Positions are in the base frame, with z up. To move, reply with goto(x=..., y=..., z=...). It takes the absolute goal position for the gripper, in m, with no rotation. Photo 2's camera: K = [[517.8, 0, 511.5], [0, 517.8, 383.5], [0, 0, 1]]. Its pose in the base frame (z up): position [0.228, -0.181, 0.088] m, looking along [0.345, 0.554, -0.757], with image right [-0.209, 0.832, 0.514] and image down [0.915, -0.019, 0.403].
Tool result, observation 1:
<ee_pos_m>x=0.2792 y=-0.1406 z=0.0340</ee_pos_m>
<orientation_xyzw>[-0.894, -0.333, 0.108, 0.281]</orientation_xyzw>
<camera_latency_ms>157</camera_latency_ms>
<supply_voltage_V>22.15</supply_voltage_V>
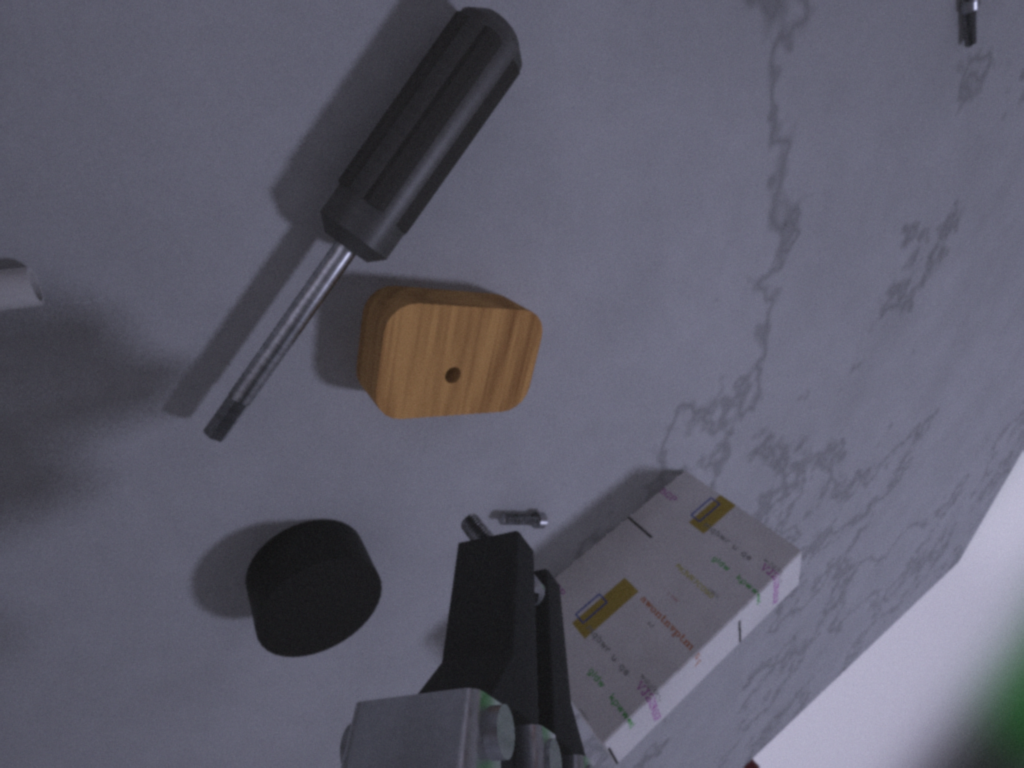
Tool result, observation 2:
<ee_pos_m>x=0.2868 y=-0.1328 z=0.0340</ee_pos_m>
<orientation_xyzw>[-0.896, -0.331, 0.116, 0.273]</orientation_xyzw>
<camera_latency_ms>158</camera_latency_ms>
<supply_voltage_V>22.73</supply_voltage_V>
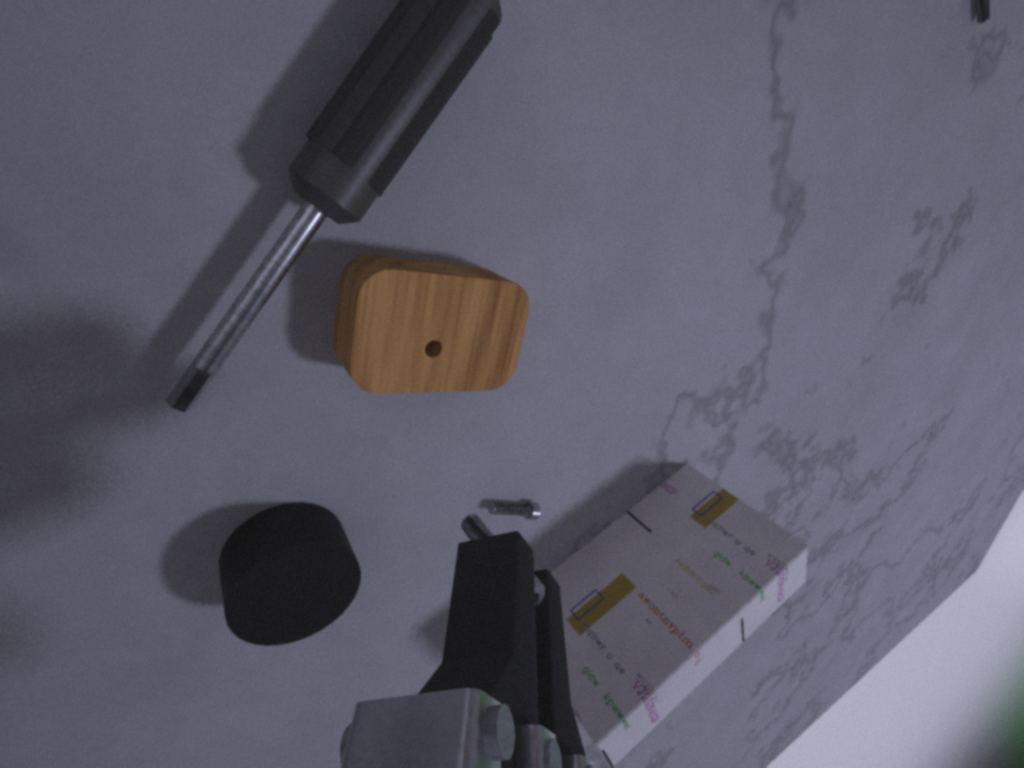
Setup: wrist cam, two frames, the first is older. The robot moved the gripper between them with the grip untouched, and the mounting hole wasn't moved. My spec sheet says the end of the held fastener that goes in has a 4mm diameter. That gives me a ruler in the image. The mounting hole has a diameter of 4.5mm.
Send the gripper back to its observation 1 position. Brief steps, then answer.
Now at x=0.2868 y=-0.1328 z=0.0340
Move by x=-0.0076 y=-0.0078 z=0.0000
x: 0.2868 - 0.0076 = 0.2792
y: -0.1328 - 0.0078 = -0.1406
z: 0.0340 + 0.0000 = 0.0340
Answer: goto(x=0.2792, y=-0.1406, z=0.0340)
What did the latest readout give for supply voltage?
22.73 V
